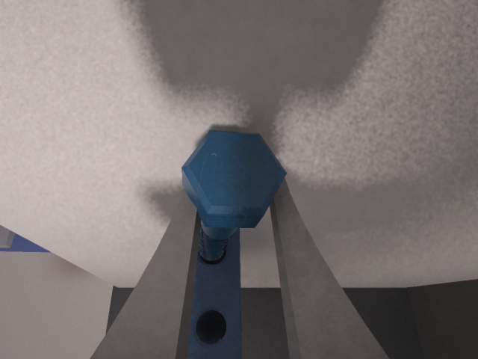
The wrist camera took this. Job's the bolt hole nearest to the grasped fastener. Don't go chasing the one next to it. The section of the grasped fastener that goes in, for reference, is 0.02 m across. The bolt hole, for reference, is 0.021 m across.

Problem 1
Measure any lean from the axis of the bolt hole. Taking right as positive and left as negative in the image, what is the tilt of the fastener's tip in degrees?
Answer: -8.4°
